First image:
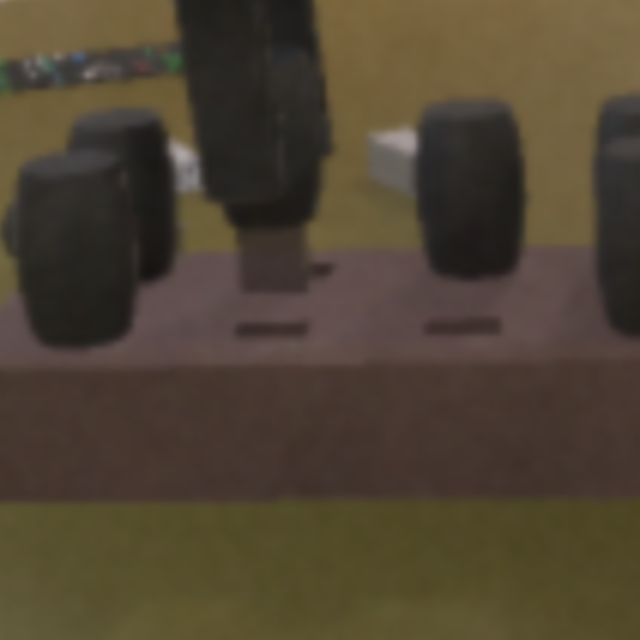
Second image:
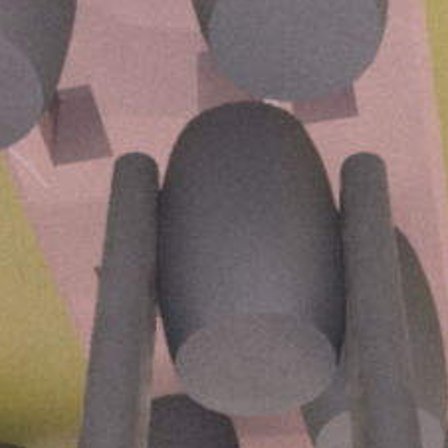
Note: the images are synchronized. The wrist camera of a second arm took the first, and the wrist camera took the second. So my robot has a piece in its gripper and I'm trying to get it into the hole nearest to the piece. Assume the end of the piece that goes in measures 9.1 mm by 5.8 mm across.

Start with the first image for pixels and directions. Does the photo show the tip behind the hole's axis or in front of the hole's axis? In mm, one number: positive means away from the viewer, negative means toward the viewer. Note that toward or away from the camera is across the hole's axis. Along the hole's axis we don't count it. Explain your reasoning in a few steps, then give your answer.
The first image: tip at [276, 286], hole at [300, 270]
The second image: tip at [239, 80], hole at [320, 84]
Let g be the gap along the axis, d the offset away from the first image's camera, and s the offset to the right in the first image
s ≈ -3.4 mm
In the first image it looks -2.0 mm out along the axis: 0.95 g + 0.31 d = -2.0
In the second image it looks -7.3 mm across the axis (right is positive): 0.97 d + 0.23 s = -7.3
Solving: g = 0.1 mm, d = -6.7 mm
=> -6.7

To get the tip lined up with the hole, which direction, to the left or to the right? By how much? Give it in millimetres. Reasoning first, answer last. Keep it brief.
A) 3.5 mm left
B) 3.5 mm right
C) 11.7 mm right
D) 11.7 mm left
Tip at [276, 286], hole at [300, 270]
Gap along the axis ≈ 0.2 mm
Pushed straight in, it lands at [276, 287]
Its miss has a component of 25.1 px to the left
Scale that way ≈ 7.27 px/mm
Offset = 25.1 / 7.27 = 3.5 mm
=> B

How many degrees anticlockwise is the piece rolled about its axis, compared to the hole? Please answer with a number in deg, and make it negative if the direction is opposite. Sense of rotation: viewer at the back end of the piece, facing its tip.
4

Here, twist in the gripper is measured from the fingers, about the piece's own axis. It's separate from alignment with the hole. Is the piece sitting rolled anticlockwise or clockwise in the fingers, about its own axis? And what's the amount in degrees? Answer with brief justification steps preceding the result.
Across its tip, its midline runs from [244, 287] to [308, 285]
Square in the fingers, that would run from [246, 285] to [306, 287]
So it's rolled about 14° anticlockwise
=> 14° anticlockwise

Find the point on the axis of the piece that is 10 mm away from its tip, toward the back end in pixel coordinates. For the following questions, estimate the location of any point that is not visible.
[271, 216]

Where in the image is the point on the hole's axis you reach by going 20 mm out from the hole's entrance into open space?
[291, 132]

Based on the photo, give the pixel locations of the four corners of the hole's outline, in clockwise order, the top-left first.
[270, 264], [336, 262], [330, 276], [263, 277]

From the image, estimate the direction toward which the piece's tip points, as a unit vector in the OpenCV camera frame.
[0.05, 0.98, 0.18]

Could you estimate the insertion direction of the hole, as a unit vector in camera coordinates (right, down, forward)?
[0.05, 0.98, 0.18]

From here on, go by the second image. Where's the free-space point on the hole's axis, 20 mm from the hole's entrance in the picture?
[340, 242]

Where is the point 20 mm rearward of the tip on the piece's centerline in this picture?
[249, 240]

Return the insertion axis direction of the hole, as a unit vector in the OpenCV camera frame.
[-0.04, -0.63, 0.77]

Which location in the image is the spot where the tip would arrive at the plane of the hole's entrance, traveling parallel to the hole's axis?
[239, 79]
